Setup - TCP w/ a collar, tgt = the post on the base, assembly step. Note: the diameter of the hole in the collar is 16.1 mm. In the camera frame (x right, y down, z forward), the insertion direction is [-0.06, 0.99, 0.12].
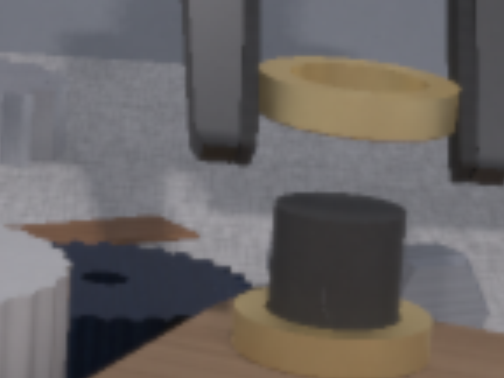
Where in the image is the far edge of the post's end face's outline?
[341, 192]

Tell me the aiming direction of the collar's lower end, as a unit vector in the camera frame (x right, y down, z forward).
[-0.09, 0.99, 0.15]

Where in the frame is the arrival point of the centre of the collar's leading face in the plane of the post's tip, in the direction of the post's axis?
[347, 207]

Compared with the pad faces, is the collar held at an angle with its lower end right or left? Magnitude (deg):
0°

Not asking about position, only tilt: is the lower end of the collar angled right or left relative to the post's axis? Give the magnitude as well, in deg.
left, 2°

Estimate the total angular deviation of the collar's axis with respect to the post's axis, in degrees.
2°
